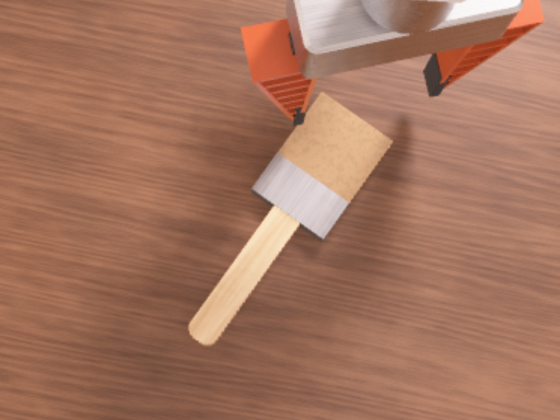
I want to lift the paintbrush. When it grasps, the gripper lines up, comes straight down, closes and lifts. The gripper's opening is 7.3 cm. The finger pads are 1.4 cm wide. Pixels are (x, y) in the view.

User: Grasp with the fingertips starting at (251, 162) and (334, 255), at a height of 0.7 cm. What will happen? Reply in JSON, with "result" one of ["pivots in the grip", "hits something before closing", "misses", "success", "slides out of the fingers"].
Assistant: {"result": "success"}
